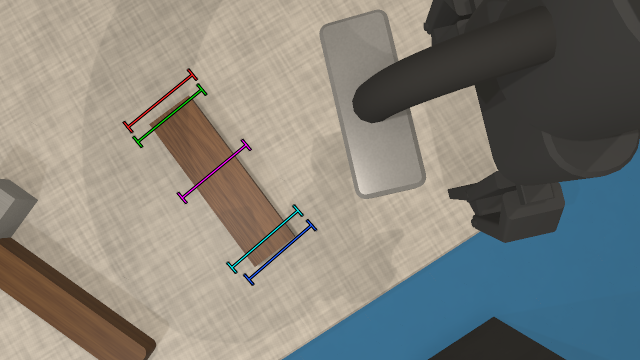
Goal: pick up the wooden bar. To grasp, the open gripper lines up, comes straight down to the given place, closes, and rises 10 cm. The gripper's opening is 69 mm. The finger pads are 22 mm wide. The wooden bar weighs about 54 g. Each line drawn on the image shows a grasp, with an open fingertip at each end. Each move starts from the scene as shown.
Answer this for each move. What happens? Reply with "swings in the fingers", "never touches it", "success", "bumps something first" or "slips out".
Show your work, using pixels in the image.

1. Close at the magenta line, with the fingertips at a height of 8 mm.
Open fingertips: [182, 197] and [246, 144]
Way in: clear.
The fingers overlap it by 7 mm from their tips.
Width at the pads: 40 mm
Once gripped, the pads press on it head-on.
Weight: about 54 g
Center of mass: [223, 180], 11 mm horizontally from the middle of where it's gripped
The pads can hold that.
Answer: success

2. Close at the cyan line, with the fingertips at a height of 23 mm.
Open fingertips: [231, 267] and [298, 210]
Way in: clear.
Between the pads: nothing. They close 8 mm short of it.
Answer: never touches it
